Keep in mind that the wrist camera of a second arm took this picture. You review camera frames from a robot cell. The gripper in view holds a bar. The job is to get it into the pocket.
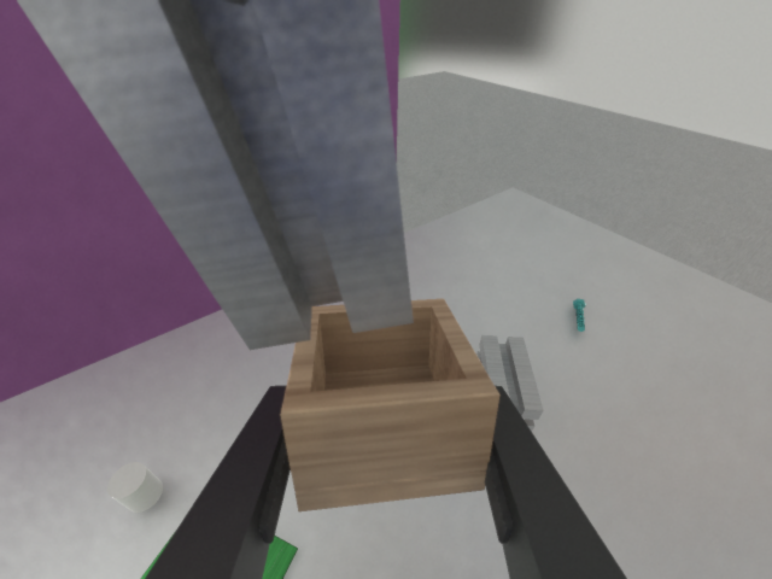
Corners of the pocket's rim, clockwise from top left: [319, 313], [431, 306], [466, 378], [310, 391]
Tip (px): [331, 280]
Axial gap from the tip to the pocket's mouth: 16 mm

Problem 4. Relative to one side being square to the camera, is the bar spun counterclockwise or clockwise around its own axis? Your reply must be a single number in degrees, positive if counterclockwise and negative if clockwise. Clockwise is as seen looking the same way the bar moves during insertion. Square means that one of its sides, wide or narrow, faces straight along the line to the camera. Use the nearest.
-12
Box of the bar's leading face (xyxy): [249, 228, 413, 350]
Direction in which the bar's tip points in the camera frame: [0.12, 0.71, 0.70]
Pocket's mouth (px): [382, 341]

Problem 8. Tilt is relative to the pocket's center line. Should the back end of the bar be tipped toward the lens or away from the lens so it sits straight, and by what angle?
Away from the lens, 19°

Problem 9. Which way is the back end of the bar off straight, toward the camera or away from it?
Toward the camera, by 19°.
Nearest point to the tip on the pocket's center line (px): [380, 277]

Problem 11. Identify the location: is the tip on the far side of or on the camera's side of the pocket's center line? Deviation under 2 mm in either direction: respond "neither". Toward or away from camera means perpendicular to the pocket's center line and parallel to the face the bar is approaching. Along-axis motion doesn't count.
neither

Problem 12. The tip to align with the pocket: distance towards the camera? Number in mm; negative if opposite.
-1

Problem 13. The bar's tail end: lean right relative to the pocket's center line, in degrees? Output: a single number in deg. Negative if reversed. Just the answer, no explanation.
-8

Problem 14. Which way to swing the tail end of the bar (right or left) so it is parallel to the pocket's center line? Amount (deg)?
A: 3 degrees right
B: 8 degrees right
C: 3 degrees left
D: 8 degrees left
B
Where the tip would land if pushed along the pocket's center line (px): [337, 345]
